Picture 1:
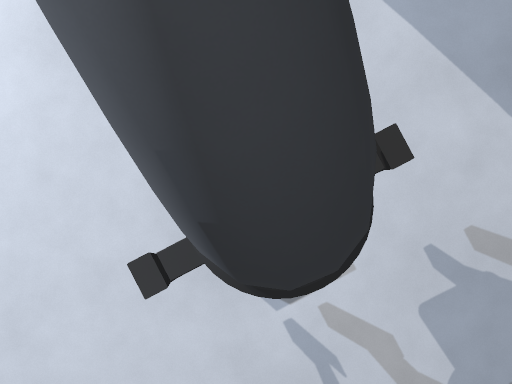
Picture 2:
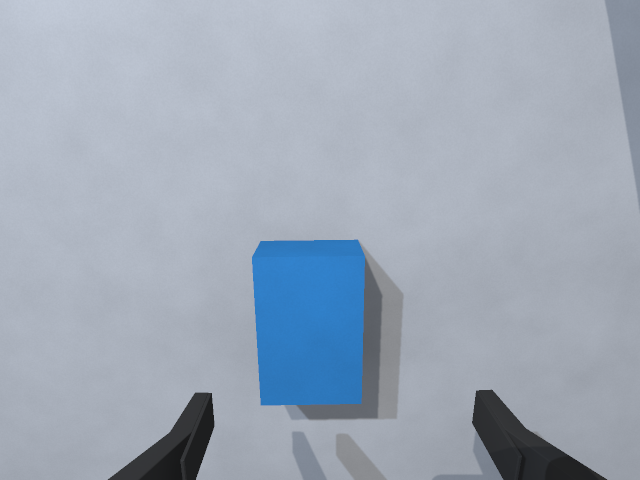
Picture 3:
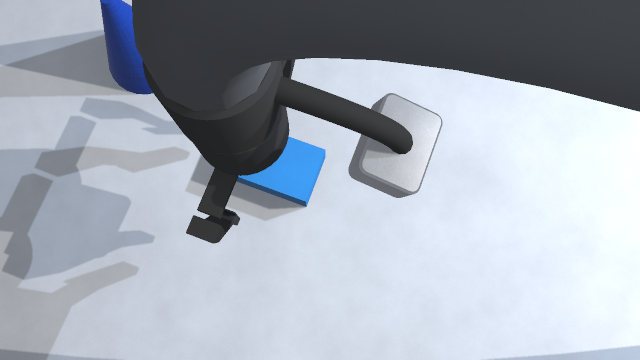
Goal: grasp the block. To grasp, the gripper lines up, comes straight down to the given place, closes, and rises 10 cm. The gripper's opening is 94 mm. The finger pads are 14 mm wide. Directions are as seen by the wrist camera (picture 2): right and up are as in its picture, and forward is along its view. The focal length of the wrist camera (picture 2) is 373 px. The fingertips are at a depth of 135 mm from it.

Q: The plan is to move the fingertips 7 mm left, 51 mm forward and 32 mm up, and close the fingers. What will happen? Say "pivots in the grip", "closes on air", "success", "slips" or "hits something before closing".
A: success

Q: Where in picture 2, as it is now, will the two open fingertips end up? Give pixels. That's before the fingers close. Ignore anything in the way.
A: (228, 298) and (417, 297)
